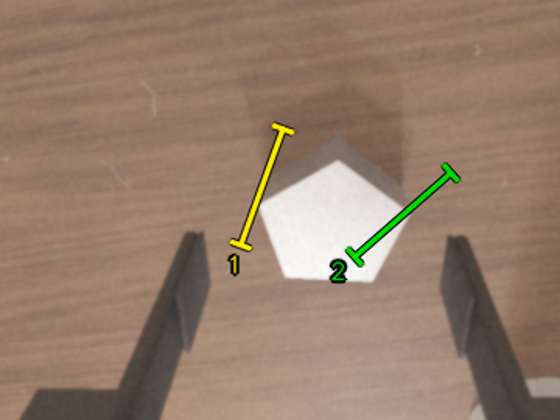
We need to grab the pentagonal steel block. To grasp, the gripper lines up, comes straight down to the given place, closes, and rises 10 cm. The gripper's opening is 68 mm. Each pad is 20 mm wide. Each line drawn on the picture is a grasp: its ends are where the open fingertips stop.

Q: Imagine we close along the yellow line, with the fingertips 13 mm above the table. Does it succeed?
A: No
